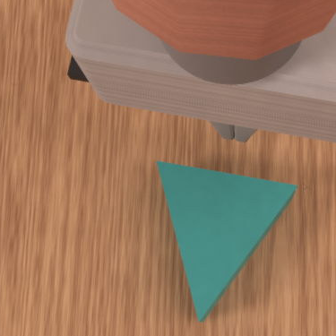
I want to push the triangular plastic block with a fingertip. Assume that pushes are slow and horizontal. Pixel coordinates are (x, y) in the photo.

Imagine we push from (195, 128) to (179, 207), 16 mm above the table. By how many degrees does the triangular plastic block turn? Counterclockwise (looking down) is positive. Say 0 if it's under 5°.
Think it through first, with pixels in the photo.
In the photo, it goes mostly down.
The center of mass is at (219, 226).
The push's line passes left of the center of mass.
Pushing down, left of the center of mass, turns it counterclockwise.
Answer: 21
